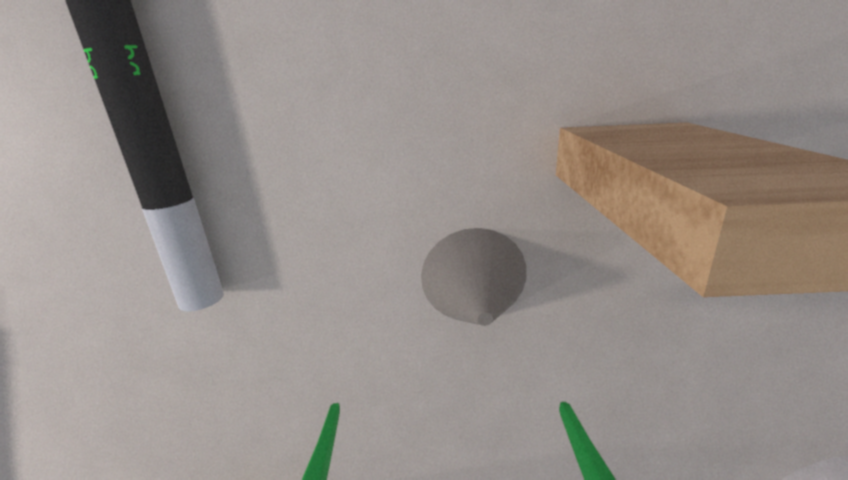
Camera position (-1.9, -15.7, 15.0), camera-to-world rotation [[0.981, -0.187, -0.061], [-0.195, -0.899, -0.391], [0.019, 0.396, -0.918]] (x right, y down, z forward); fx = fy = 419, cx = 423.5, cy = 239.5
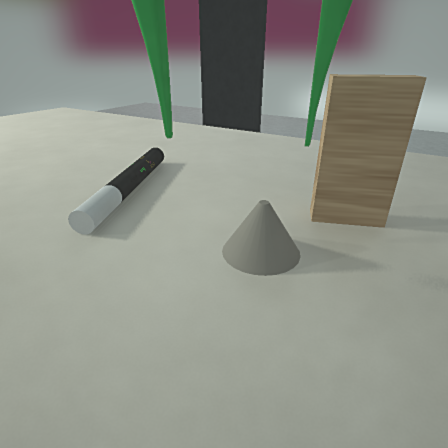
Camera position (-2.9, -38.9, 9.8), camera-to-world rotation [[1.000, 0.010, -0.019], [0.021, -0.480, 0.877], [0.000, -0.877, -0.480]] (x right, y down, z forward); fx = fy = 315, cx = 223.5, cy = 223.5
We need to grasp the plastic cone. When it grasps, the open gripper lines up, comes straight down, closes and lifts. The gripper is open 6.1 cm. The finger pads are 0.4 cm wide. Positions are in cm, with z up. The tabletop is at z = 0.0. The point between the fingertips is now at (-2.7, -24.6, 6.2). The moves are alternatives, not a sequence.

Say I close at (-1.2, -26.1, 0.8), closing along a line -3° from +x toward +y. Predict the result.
The fingers miss it, and close on air.

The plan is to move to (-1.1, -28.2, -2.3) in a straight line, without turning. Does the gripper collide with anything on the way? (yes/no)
yes
